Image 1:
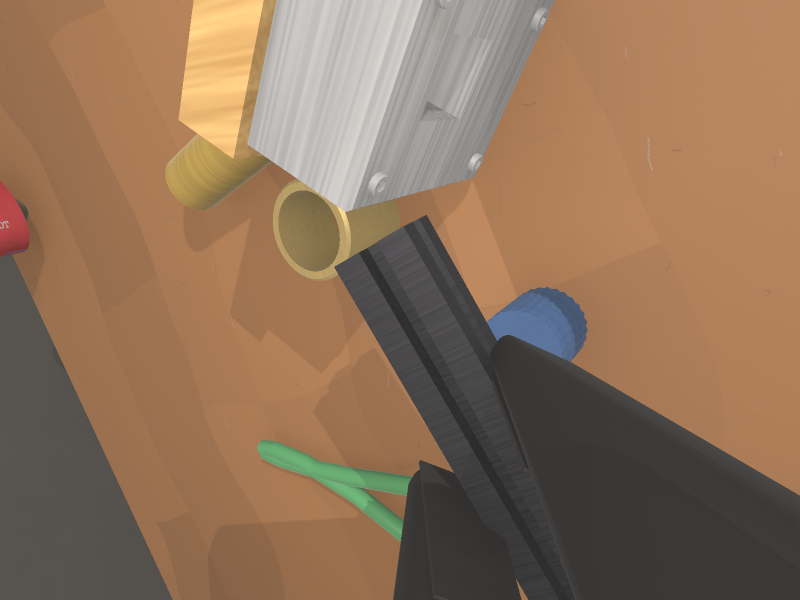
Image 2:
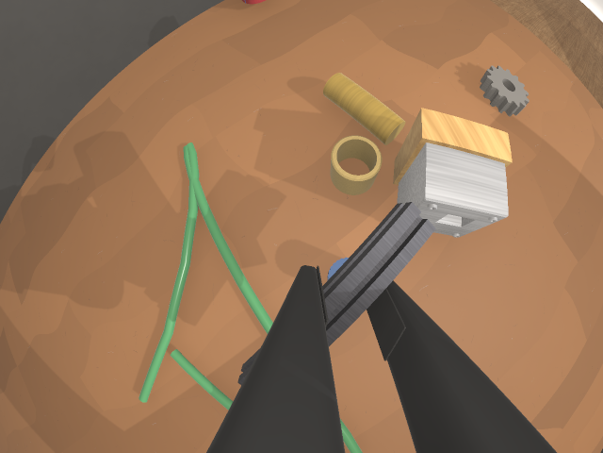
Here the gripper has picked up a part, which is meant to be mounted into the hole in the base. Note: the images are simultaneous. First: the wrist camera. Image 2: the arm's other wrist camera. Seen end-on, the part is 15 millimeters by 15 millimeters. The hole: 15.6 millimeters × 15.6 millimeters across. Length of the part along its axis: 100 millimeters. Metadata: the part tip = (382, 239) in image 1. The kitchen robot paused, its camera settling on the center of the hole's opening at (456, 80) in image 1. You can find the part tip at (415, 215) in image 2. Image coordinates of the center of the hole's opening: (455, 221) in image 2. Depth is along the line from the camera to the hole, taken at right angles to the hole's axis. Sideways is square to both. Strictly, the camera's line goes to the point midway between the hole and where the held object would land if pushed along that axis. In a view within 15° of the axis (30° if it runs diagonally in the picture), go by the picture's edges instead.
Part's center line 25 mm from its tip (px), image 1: (448, 356)
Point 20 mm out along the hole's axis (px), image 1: (548, 129)
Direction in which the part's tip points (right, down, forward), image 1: [-0.50, -0.86, -0.09]
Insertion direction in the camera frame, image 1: [-0.76, -0.56, 0.33]
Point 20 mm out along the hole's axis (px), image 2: (452, 261)
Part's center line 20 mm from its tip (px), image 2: (385, 251)
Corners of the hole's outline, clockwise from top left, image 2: (435, 222), (448, 214), (475, 219), (461, 226)
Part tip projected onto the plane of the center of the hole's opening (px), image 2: (416, 200)
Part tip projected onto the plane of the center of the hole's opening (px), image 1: (356, 222)
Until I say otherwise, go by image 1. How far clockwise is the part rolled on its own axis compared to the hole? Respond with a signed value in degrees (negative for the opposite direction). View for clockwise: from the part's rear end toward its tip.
14
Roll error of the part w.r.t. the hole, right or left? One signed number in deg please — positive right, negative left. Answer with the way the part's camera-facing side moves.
14
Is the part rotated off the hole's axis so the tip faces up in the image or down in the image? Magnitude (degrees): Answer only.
29° up
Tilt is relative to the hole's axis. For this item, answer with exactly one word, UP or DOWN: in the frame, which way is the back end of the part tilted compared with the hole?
DOWN
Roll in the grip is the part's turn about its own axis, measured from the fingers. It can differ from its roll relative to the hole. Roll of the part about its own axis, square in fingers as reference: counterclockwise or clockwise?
Counterclockwise
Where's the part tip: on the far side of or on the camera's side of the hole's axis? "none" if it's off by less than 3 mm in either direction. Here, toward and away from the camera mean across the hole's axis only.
Camera's side
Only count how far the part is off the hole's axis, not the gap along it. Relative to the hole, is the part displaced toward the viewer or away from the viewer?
Toward the viewer
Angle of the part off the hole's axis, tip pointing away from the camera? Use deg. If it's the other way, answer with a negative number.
-18
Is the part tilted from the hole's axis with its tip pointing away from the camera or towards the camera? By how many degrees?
18° towards
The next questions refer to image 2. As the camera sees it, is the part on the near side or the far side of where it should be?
the near side
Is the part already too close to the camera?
Yes
